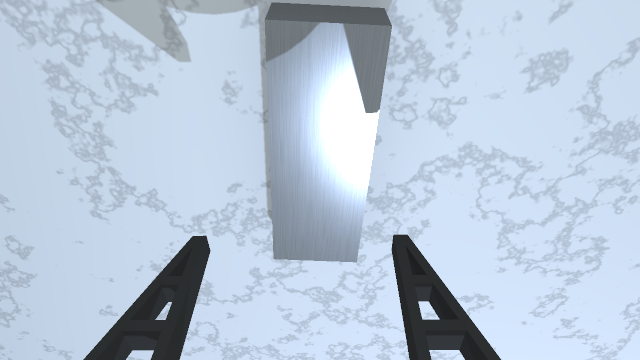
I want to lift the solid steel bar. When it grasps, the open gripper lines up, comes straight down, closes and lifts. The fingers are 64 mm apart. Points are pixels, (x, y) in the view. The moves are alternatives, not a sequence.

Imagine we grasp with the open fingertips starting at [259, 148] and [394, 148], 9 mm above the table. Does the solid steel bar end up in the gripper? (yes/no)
yes

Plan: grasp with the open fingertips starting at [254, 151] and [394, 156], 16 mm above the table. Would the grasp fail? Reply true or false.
false

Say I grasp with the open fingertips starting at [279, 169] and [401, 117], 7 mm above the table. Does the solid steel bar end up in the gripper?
No.

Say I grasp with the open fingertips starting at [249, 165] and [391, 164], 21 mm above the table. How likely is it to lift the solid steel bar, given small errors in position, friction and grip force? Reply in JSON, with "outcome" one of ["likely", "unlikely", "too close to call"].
{"outcome": "too close to call"}
